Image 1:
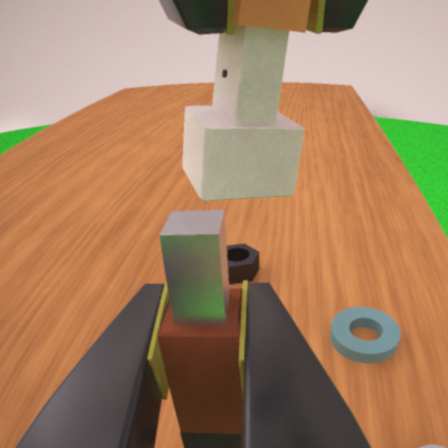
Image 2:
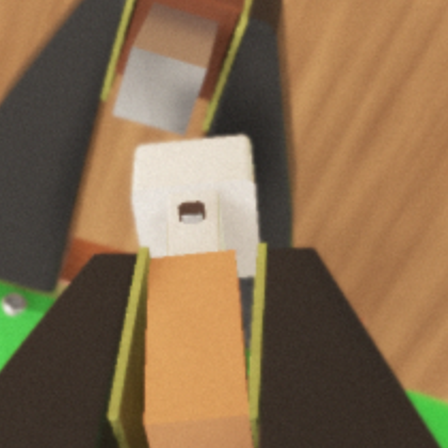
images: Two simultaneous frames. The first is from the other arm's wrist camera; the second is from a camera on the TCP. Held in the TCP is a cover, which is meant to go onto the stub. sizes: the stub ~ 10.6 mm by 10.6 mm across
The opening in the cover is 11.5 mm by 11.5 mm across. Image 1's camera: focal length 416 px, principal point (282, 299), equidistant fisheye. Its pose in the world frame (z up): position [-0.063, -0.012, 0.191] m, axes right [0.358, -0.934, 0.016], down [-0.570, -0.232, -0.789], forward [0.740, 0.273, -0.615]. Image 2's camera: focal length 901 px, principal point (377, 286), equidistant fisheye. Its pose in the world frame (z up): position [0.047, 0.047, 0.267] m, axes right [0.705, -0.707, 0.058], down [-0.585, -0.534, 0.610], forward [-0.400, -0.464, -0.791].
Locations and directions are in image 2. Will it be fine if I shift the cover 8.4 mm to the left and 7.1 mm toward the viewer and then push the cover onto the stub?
No. Swing the cover's back end 7° to the left and 3° toward the viewer, pivoting on its leading end. Turn it 22° clockwise, as seen from its back end. Then make that move, and push it straight on.
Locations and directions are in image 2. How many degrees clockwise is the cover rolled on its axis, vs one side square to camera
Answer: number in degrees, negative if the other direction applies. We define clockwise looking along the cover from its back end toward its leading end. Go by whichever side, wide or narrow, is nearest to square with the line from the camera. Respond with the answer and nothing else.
-5
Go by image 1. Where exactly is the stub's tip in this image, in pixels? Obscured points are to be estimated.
(193, 221)
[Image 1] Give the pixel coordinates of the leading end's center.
(235, 180)
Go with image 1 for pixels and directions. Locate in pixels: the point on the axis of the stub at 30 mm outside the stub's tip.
(182, 57)
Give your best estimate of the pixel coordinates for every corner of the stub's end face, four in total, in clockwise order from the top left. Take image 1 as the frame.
(171, 211), (224, 210), (218, 234), (159, 235)
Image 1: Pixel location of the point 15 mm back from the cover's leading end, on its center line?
(245, 87)
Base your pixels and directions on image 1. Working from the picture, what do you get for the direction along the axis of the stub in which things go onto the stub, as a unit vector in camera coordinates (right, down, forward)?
[-0.02, 0.82, 0.58]
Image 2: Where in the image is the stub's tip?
(158, 92)
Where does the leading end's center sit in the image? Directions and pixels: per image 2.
(197, 187)
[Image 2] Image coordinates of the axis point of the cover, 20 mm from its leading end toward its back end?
(199, 283)
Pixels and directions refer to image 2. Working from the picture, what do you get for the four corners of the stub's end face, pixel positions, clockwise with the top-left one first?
(132, 46), (206, 69), (184, 136), (112, 114)
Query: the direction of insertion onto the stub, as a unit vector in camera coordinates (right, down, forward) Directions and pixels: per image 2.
[-0.08, -0.58, 0.81]
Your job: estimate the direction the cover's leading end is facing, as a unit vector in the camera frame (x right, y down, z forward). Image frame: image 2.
[-0.17, -0.63, 0.75]
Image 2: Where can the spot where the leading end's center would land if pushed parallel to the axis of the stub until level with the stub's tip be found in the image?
(204, 151)
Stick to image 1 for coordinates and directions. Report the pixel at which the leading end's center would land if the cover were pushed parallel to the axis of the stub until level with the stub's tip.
(237, 237)
